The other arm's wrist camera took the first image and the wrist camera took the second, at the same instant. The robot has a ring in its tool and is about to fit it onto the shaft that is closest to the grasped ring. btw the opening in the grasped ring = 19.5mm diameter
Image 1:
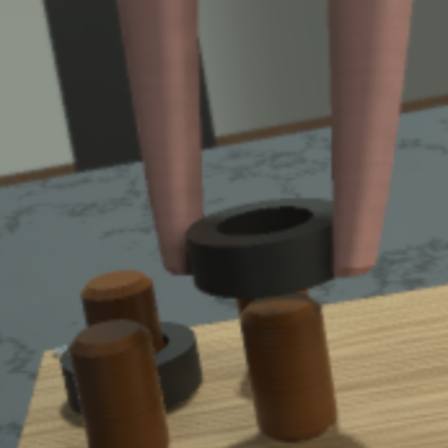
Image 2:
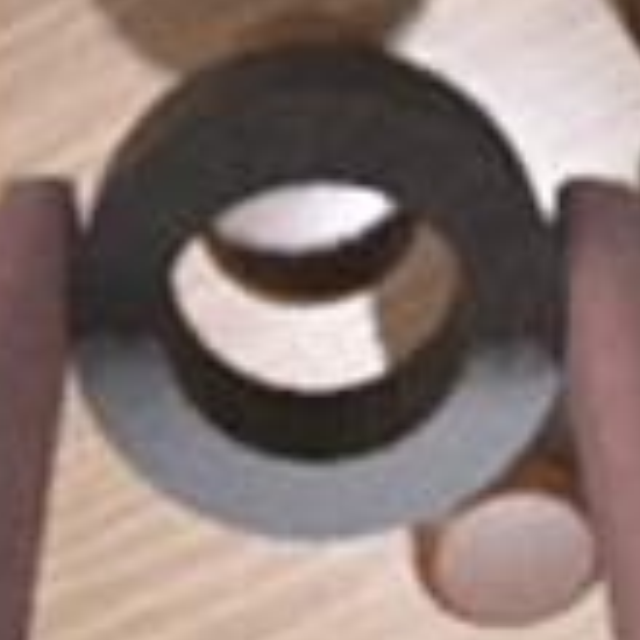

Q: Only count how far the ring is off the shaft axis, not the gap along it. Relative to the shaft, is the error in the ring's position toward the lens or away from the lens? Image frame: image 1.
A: Away from the lens
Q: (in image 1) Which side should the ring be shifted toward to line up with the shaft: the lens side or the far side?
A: the lens side
